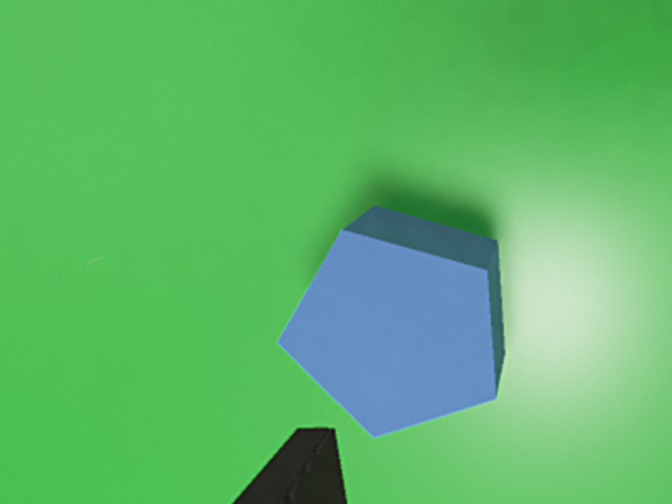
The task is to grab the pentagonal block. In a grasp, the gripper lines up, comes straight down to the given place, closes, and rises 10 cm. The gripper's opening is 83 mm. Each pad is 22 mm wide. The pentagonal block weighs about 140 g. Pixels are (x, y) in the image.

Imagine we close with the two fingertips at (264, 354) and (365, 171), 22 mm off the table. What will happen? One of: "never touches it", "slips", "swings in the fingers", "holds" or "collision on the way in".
holds
